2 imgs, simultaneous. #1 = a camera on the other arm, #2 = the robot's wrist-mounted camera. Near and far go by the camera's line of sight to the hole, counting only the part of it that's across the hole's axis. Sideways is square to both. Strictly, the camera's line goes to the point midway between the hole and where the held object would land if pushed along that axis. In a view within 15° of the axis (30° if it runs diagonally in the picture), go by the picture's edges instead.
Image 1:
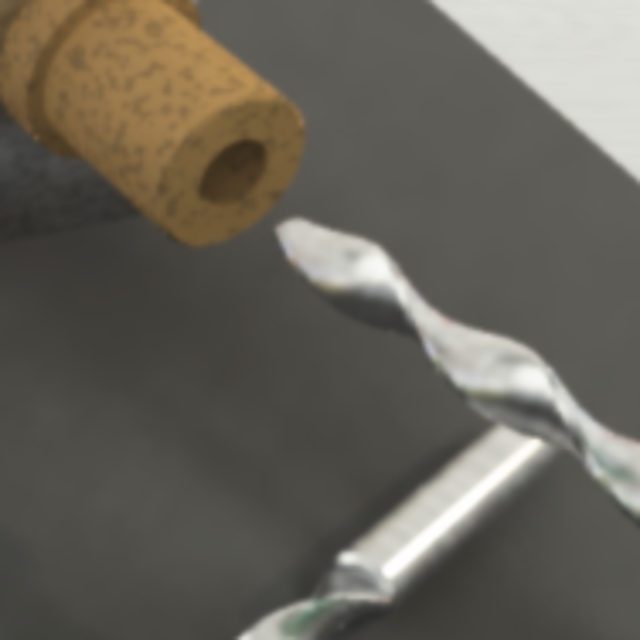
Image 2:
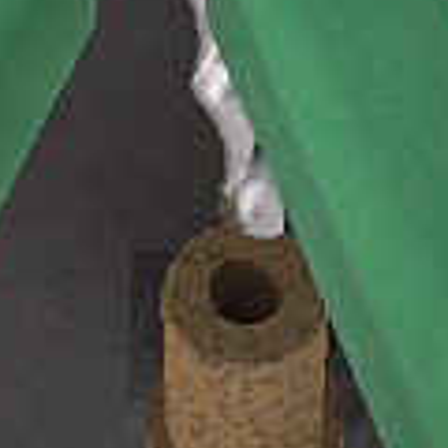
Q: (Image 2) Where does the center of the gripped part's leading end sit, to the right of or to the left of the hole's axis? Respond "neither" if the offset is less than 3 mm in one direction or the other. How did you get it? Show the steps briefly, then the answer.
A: Leading end at (253, 221), hole at (245, 290)
Gap along the axis ≈ 9.8 mm
Pushed straight in, it lands at (252, 289)
Its miss has a component of 7.0 px to the right
Scale that way ≈ 10.22 px/mm
Offset = 7.0 / 10.22 = 0.7 mm
Answer: neither
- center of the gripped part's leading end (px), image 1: (294, 234)
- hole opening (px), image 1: (233, 174)
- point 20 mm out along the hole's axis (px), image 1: (377, 299)
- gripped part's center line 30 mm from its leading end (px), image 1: (580, 434)
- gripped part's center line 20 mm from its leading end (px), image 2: (222, 70)
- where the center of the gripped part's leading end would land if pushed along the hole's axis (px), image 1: (227, 175)
